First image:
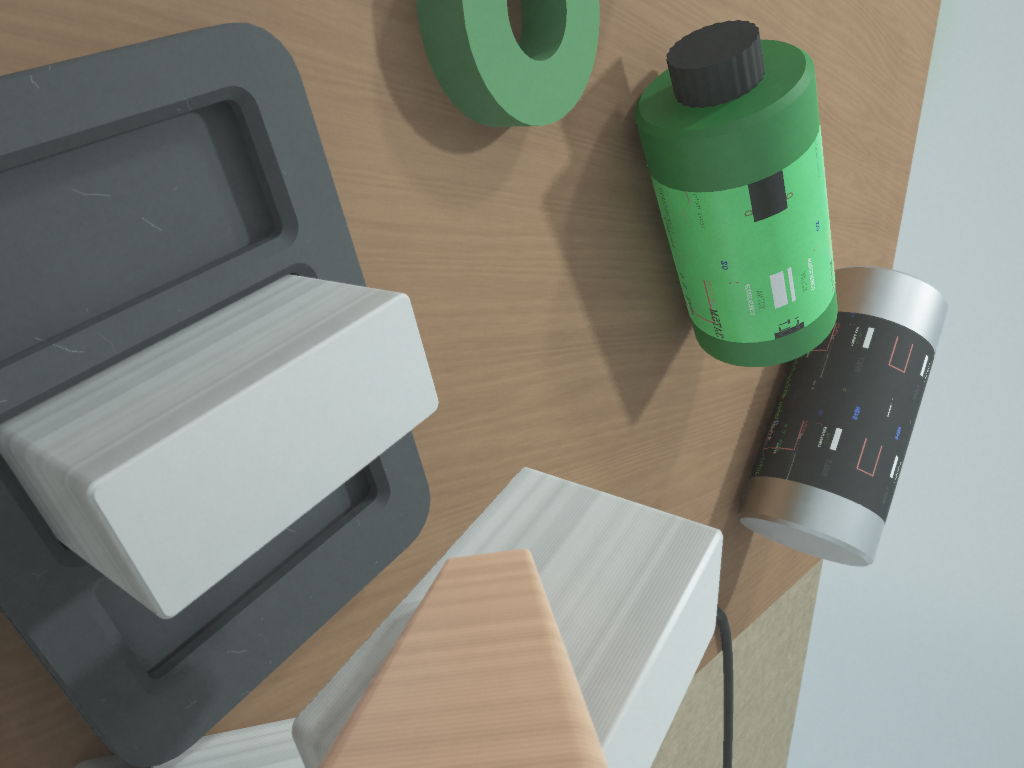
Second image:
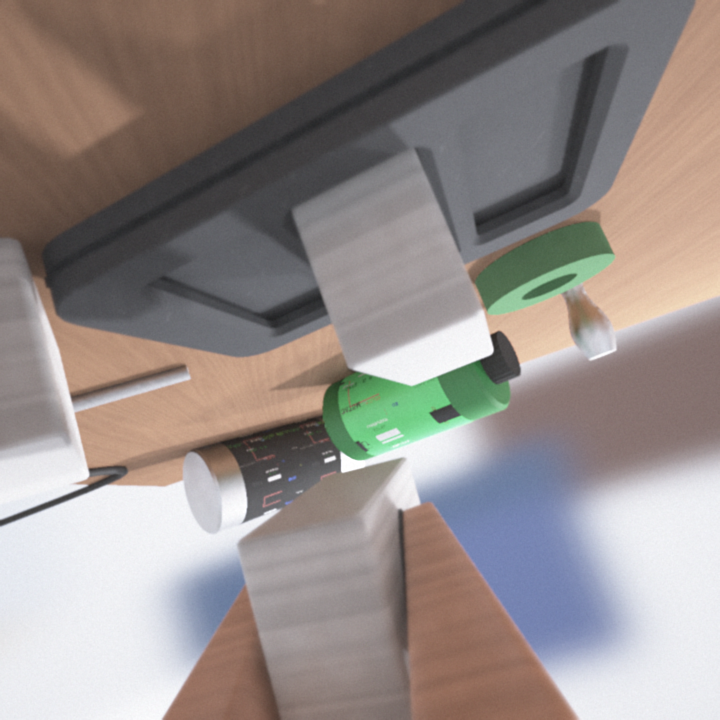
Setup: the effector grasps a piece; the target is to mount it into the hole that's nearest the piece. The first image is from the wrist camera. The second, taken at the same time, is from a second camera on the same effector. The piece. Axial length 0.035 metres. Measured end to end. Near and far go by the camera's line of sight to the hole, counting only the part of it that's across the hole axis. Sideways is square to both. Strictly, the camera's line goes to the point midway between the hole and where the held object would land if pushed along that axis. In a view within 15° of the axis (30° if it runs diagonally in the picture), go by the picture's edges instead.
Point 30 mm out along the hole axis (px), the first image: (367, 593)
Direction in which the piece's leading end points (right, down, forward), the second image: [-0.27, -0.96, 0.07]
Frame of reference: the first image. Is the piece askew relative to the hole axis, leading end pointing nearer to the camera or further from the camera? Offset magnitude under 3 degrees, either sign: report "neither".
Nearer
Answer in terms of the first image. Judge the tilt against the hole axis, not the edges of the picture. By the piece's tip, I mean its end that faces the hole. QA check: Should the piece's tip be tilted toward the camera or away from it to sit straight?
The tip should be tilted 8° away from the camera.
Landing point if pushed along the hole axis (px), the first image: (263, 531)
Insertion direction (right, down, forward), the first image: [-0.77, -0.19, 0.60]
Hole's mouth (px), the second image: (267, 298)
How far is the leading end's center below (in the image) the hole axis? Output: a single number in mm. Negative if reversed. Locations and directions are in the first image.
-1.0
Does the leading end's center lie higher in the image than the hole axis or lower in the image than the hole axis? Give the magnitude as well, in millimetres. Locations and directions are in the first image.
1.0 mm higher
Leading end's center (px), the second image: (339, 489)
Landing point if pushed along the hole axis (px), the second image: (273, 296)
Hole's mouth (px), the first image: (264, 537)
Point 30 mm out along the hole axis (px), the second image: (308, 419)
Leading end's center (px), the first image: (437, 623)
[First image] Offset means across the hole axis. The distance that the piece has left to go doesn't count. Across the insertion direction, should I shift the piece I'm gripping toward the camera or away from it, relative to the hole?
I should shift it away from the camera.
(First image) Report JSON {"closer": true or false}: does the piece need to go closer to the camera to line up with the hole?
{"closer": false}
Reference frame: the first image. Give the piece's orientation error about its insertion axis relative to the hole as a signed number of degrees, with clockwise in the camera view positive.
2°
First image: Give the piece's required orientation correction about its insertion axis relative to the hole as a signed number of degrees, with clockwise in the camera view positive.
-2°
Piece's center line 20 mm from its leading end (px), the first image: (550, 677)
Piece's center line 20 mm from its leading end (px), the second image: (364, 581)
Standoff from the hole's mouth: 46.6 mm
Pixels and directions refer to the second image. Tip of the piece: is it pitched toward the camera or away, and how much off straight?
Toward, 7°
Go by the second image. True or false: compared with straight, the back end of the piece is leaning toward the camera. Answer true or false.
false
